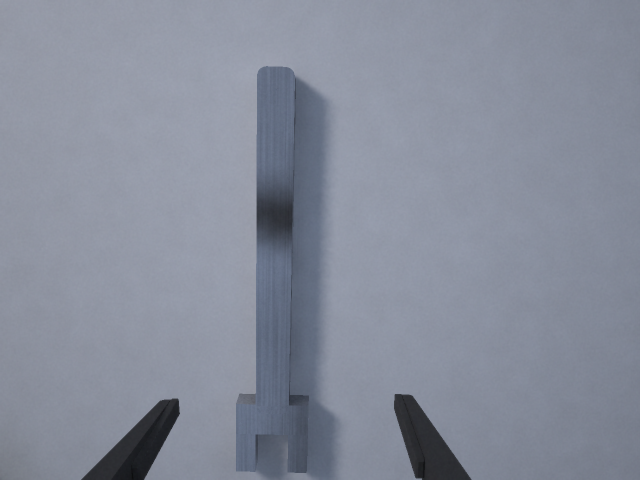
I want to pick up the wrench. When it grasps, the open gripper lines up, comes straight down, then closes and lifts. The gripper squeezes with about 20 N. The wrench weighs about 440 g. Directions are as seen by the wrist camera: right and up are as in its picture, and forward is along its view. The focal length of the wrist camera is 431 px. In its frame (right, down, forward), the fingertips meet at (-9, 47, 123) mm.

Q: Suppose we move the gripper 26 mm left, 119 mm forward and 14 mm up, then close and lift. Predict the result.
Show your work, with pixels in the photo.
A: Open fingertips: (202, 299) and (310, 297)
Their height above the table: 7 mm
Way in: clear.
The fingers overlap it by 4 mm from their tips.
Width at the pads: 18 mm
Once gripped, the pads press on it head-on.
Weight: about 440 g
Center of mass: (274, 302), 3 mm horizontally from the middle of where it's gripped
The pads can hold that.
Answer: It's held firmly, and lifts cleanly.

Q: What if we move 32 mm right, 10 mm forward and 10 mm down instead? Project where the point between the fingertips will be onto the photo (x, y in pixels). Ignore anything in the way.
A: (393, 423)

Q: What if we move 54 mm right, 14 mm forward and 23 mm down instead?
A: (460, 457)
